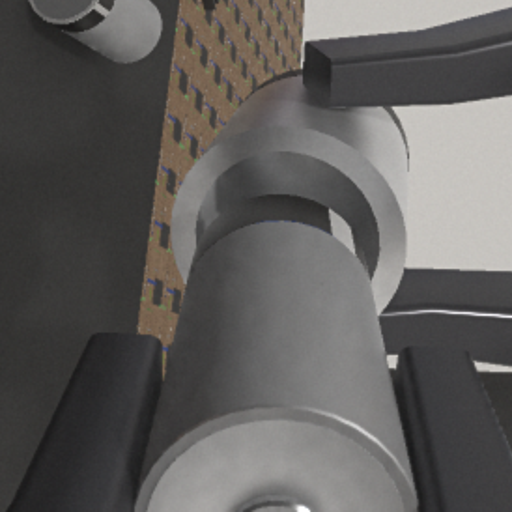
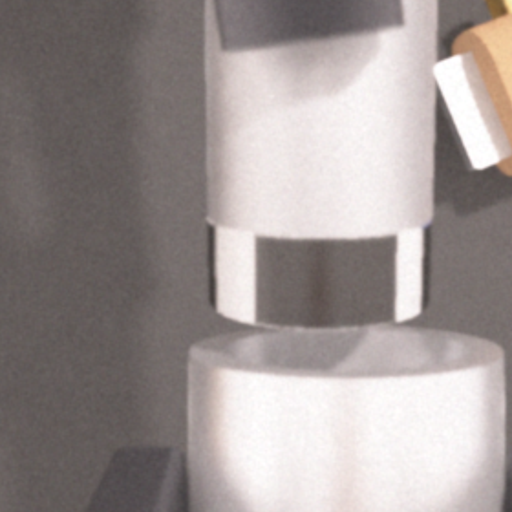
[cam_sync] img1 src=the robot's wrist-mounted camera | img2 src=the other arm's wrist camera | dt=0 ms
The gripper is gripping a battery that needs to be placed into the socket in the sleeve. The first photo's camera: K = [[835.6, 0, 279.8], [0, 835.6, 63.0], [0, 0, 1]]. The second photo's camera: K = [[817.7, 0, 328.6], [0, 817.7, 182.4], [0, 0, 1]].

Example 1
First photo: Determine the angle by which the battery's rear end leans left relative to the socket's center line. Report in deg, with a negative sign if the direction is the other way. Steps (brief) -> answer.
Tip at (279,276)
30 mm back along its center line: (277,399)
If it were straight, that would be at (236,398)
The difference has a component of 38.9 px right
At about 8.94 px/mm, that's 38.9 / 8.94 = 4.4 mm
Its rear end leans asin(4.4 / 30) = 8° that way, so its tip points left
So: -8
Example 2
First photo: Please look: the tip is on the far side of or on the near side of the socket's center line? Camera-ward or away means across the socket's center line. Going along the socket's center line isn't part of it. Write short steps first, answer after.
The first photo: tip at (279,276), socket at (286,240)
The second photo: tip at (319,299), socket at (345,346)
Let g be the gap along the axis, d the offset away from the first photo's camera, and s the offset to the right in the first photo
s ≈ 0.8 mm
In the first photo it looks 5.2 mm out along the axis: 0.44 g + 0.9 d - 0.01 s = 5.2
In the second photo it looks 5.5 mm out along the axis: 0.99 g + 0.04 d - 0.16 s = 5.5
Solving: g = 5.6 mm, d = 3.1 mm
So: far side
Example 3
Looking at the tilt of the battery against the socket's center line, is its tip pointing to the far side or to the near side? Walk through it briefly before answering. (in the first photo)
Tip at (279,276)
30 mm back along its center line: (277,399)
If it were straight, that would be at (236,398)
The difference has a component of 11.2 px to the near side
At about 7.73 px/mm, that's 11.2 / 7.73 = 1.4 mm
Its rear end leans asin(1.4 / 30) = 3° that way, so its tip points to the far side
So: far side
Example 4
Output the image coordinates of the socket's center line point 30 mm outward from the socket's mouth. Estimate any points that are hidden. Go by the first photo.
(248,346)
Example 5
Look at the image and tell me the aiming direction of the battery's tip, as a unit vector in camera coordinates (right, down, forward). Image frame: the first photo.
[0.00, -0.21, 0.98]
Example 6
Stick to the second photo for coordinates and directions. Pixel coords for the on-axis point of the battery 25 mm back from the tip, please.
(320,86)
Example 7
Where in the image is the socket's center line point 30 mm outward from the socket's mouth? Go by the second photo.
(345,93)
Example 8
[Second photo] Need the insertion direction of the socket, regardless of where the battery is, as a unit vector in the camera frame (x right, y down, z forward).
[0.00, 1.00, -0.03]
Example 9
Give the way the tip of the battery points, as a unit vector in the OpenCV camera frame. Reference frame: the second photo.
[-0.01, 0.99, 0.12]
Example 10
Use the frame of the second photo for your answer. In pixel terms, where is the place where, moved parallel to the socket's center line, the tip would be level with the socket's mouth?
(319,346)
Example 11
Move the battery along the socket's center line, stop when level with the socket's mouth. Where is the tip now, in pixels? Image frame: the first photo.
(284,259)
